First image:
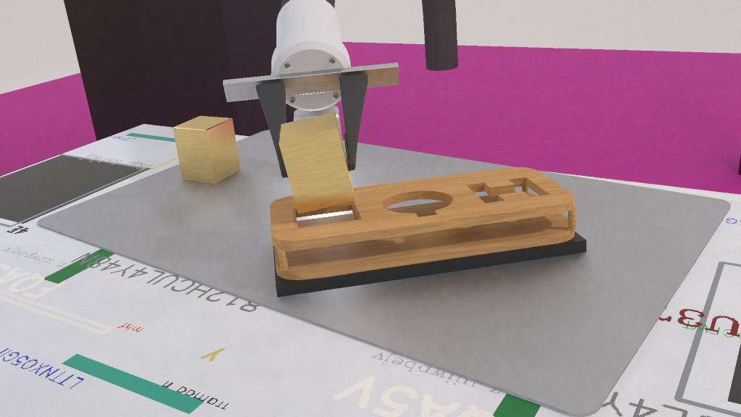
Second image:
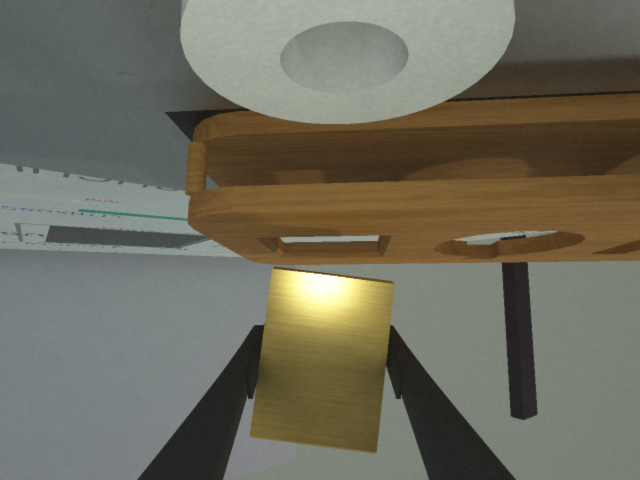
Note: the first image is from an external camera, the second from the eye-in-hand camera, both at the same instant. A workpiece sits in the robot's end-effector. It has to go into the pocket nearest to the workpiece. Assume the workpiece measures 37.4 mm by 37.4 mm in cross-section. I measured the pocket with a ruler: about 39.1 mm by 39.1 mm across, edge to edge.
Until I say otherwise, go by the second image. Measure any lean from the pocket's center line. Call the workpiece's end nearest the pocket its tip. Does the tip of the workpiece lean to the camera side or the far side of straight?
It leans to the camera side, by 6°.
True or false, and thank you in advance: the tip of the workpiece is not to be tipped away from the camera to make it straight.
False
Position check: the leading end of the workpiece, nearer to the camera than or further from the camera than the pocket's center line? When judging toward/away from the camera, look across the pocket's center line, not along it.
nearer
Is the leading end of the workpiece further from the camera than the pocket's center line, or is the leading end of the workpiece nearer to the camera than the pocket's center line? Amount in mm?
4.7 mm nearer
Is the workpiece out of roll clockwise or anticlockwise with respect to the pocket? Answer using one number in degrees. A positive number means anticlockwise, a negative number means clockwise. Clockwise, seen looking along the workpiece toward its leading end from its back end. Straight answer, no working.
-5
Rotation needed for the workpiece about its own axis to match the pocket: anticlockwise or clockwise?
anticlockwise
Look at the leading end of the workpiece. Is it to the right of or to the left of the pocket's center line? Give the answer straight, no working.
right
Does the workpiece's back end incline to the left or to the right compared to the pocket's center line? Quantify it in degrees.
7° left
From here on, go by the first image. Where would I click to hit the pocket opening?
(325, 213)
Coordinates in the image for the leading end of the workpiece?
(326, 197)
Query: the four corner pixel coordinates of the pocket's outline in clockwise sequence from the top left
(294, 208), (350, 201), (358, 218), (297, 227)
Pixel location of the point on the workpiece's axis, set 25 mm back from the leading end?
(317, 163)
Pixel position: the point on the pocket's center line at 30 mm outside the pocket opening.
(320, 170)
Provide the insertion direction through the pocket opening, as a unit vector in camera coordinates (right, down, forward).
[0.09, 0.95, 0.31]
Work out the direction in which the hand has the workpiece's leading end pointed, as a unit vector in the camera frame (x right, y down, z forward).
[0.21, 0.89, 0.41]
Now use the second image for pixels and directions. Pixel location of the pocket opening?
(327, 248)
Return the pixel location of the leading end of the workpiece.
(332, 274)
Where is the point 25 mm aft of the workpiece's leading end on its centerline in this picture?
(323, 346)
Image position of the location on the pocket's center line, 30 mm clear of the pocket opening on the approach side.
(327, 332)
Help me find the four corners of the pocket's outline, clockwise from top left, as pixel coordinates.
(262, 238), (385, 236), (378, 256), (283, 257)
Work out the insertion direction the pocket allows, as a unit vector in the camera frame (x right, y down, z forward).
[0.00, -0.98, 0.20]
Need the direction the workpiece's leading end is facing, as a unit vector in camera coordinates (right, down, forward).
[0.12, -0.99, 0.09]
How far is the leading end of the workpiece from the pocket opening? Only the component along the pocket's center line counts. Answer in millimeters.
9.9 mm
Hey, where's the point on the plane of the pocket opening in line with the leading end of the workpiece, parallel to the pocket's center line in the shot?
(331, 246)
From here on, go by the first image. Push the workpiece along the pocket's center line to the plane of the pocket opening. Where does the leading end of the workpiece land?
(327, 211)
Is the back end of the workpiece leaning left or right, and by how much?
Left, 7°
